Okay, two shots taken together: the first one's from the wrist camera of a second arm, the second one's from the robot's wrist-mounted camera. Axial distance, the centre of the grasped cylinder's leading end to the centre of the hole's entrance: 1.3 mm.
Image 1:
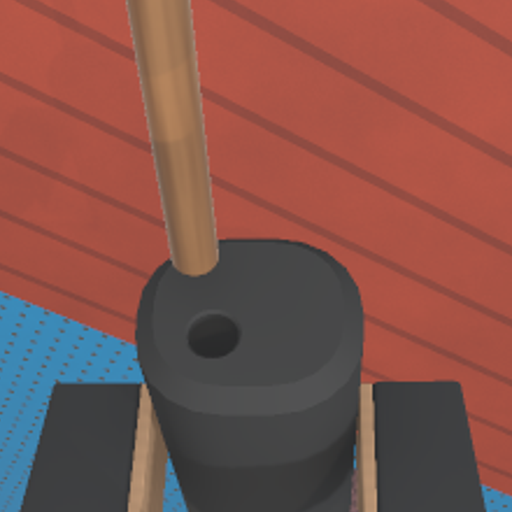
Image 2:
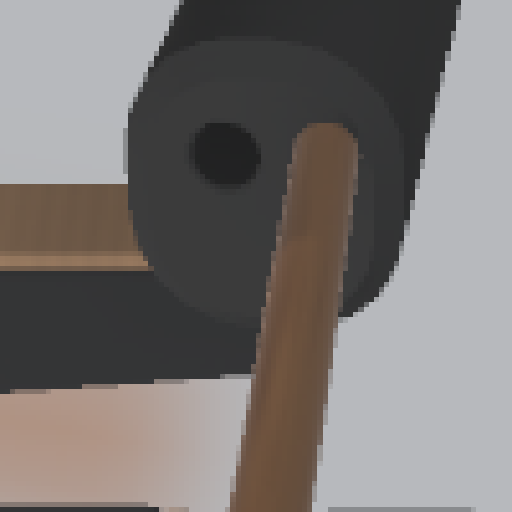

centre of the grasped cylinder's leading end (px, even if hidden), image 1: [195, 260]
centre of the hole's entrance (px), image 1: [212, 333]
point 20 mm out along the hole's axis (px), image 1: [184, 178]
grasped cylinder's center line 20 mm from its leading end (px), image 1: [168, 74]
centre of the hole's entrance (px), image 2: [225, 157]
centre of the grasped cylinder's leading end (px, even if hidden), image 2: [327, 149]
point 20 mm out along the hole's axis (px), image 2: [165, 311]
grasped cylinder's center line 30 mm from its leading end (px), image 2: [286, 409]
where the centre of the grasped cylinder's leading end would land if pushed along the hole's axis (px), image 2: [329, 140]
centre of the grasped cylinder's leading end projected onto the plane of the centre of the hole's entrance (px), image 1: [197, 268]
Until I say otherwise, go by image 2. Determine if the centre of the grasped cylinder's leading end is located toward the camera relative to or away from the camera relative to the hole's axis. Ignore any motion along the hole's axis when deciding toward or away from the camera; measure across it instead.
toward
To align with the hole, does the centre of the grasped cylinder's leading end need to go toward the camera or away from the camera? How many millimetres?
away, 4 mm
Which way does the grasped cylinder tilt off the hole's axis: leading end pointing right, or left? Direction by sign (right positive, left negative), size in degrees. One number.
-4
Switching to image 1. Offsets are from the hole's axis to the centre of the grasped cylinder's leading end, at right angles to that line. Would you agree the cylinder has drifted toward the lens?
No
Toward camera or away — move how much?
7 mm toward the camera.
